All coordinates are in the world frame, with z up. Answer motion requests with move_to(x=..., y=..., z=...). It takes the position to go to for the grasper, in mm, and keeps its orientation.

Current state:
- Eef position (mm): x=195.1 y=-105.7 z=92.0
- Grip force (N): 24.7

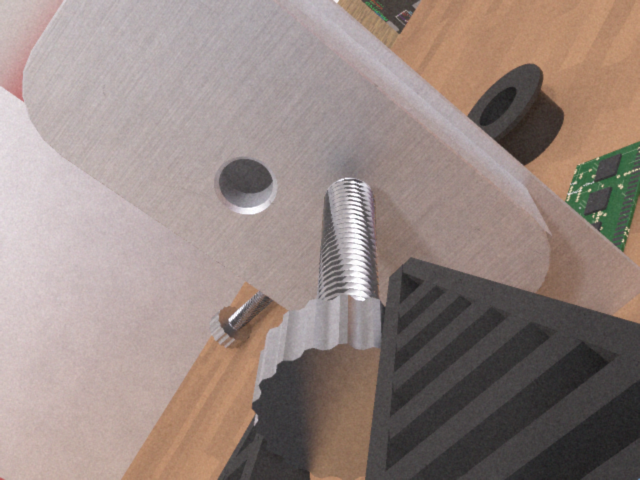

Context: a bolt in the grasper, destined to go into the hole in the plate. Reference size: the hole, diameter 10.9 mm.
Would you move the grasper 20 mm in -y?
move_to(x=195.1, y=-125.7, z=92.0)
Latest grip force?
24.7 N
